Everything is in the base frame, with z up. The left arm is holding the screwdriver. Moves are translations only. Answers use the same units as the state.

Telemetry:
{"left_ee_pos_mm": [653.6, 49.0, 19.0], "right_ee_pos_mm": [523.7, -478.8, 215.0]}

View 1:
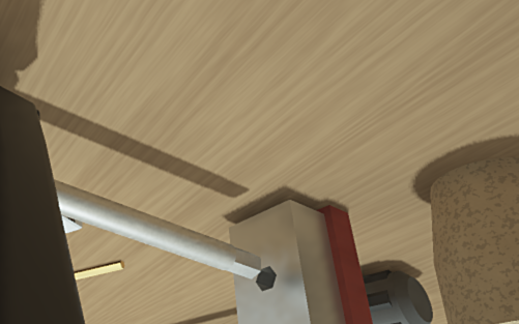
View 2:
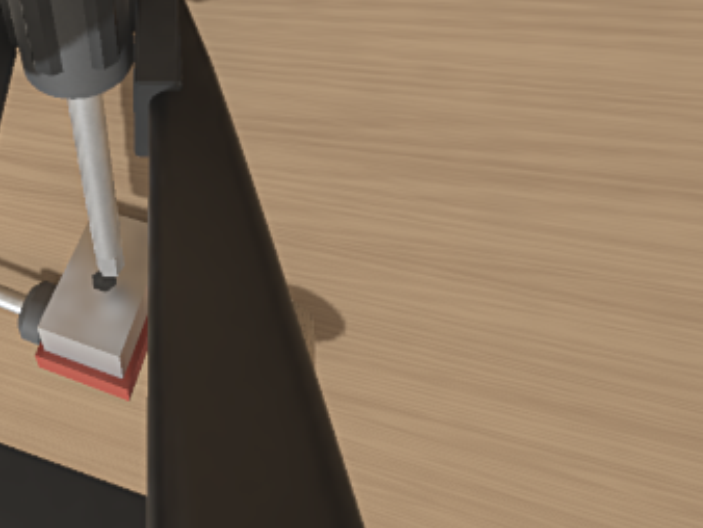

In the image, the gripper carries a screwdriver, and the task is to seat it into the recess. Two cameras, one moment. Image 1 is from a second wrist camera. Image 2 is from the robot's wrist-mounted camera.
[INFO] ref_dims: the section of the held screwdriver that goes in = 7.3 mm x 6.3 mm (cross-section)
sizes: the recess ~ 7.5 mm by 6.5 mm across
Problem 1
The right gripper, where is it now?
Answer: [523.7, -478.8, 215.0]
